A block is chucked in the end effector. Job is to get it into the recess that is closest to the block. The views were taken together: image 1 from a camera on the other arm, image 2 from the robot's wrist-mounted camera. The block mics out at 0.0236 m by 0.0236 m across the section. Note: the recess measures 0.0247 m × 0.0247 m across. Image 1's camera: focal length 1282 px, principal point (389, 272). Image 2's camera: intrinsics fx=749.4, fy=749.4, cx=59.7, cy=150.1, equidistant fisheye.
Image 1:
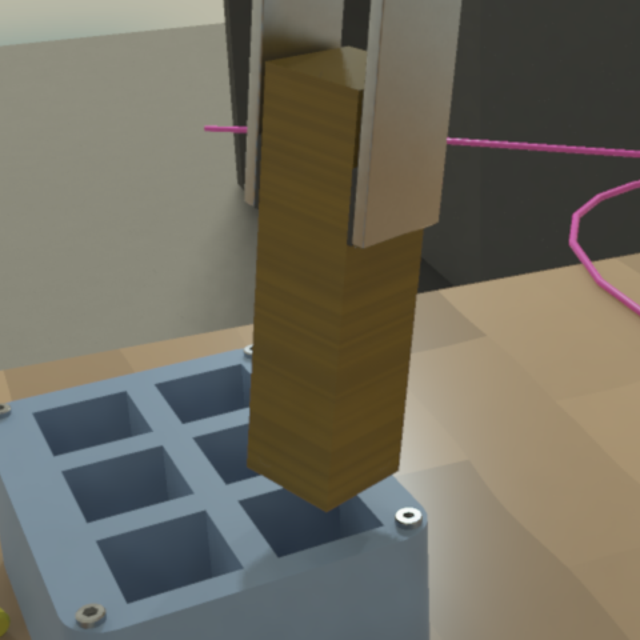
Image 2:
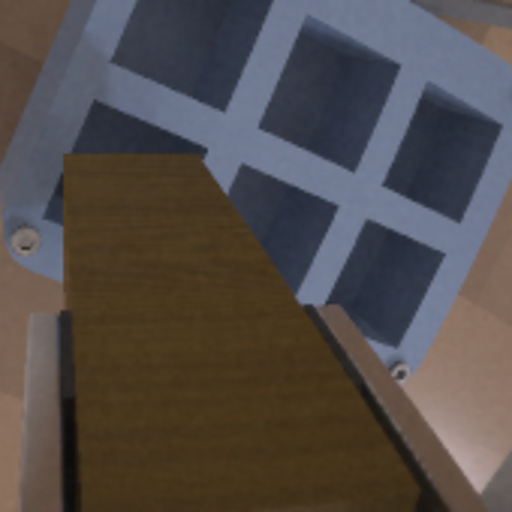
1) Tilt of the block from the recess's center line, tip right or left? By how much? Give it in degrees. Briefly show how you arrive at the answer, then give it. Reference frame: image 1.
Tip at (323, 469)
50 mm back along its center line: (339, 257)
If it were straight, that would be at (311, 256)
The difference has a component of 27.3 px right
At about 4.93 px/mm, that's 27.3 / 4.93 = 5.5 mm
Its rear end leans asin(5.5 / 50) = 6° that way, so its tip points left
Answer: 6 degrees left

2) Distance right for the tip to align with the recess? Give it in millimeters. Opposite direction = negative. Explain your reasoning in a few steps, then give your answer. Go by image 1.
Tip at (323, 469), recess at (309, 513)
Gap along the axis ≈ 9.8 mm
Pushed straight in, it lands at (325, 507)
Its miss has a component of 16.2 px right
Scale that way ≈ 4.55 px/mm
Offset = 16.2 / 4.55 = 3.6 mm
Answer: -3.6

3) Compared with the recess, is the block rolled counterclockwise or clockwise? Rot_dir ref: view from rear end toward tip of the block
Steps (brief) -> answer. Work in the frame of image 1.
Across its tip, its midline runs from (284, 448) to (363, 491)
Matched to the recess, that would run from (302, 442) to (345, 497)
So it's rolled about 24° counterclockwise
Answer: Counterclockwise

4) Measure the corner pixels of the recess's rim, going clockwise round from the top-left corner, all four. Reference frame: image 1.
(237, 500), (337, 472), (384, 525), (278, 558)

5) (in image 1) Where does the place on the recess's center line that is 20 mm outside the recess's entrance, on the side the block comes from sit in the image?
(304, 433)

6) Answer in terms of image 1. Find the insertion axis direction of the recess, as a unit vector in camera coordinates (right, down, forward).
[0.03, 0.92, 0.39]

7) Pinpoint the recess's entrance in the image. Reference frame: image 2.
(126, 183)

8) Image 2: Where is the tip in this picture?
(129, 216)

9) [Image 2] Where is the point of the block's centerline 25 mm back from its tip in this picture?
(145, 274)

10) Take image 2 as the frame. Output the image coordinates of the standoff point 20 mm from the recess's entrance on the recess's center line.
(148, 211)

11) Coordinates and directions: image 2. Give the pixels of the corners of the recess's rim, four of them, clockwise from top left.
(93, 99), (209, 148), (156, 261), (42, 218)

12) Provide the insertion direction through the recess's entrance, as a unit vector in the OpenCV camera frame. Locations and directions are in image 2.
[-0.10, -0.19, 0.98]

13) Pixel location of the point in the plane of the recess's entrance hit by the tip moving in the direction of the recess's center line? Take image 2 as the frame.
(119, 202)

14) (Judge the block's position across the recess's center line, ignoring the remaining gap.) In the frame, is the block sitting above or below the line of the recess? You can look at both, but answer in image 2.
Below

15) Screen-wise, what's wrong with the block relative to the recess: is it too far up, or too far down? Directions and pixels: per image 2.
It's too far down on the screen.
